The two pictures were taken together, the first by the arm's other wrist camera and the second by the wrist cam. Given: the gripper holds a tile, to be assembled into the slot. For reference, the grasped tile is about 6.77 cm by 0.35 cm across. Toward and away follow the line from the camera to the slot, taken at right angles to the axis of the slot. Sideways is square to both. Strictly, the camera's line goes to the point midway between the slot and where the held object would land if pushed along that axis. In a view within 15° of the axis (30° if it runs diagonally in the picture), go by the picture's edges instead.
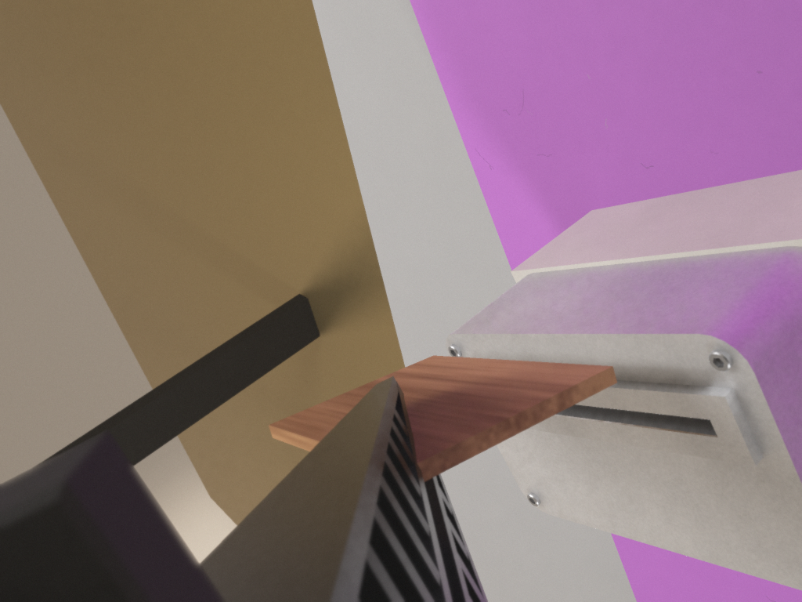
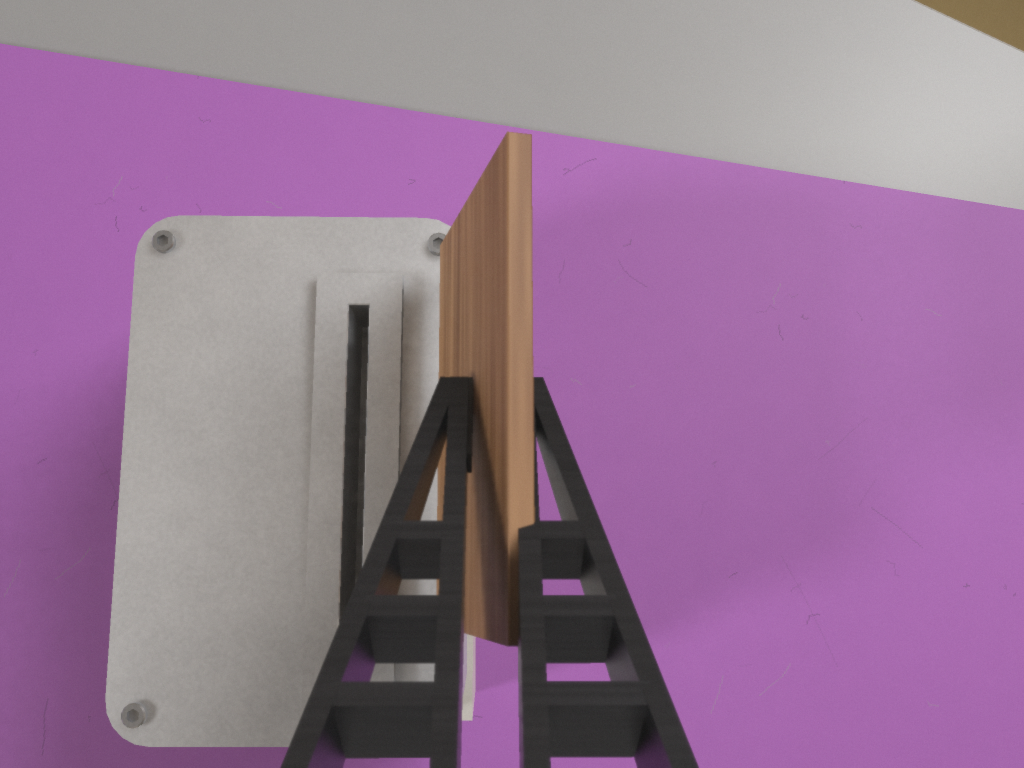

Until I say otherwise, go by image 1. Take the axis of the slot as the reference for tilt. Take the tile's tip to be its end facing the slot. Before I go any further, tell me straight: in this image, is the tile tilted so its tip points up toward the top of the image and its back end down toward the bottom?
No
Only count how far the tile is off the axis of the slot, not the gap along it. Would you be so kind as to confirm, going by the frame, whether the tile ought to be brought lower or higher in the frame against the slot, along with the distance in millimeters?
Lower, 20 mm
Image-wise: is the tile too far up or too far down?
Too far up
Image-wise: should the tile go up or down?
Down
